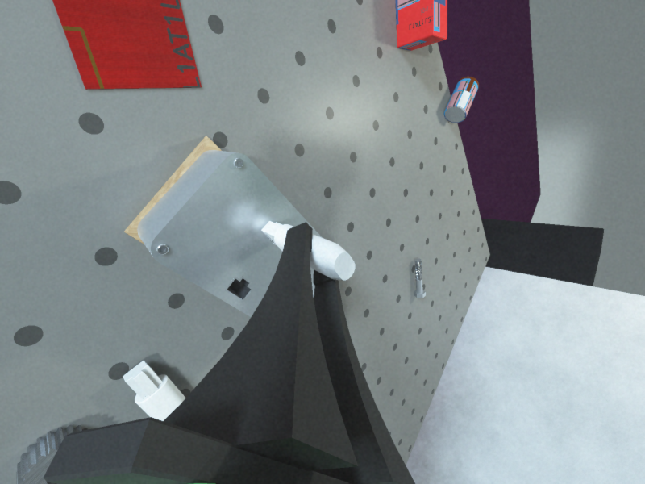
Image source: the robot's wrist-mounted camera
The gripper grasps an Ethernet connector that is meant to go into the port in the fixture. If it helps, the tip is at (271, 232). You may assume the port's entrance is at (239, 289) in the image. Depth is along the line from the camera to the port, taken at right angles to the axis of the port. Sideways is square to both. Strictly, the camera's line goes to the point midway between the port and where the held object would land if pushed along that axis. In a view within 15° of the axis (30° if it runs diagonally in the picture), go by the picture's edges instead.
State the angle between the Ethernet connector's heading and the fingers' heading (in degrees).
46 degrees
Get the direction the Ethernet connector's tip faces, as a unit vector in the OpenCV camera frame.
[-0.65, -0.27, 0.71]
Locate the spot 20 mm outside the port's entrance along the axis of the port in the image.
(256, 305)
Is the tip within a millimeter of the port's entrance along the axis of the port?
Yes
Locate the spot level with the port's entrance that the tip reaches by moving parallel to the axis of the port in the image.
(271, 232)
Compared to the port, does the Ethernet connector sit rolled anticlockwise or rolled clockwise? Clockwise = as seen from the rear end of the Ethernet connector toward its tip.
Clockwise
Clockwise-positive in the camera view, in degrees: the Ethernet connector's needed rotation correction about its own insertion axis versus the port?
-5°
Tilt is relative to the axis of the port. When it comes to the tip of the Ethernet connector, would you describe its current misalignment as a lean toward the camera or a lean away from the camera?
Toward
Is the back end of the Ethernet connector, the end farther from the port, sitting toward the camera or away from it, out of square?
Away from it
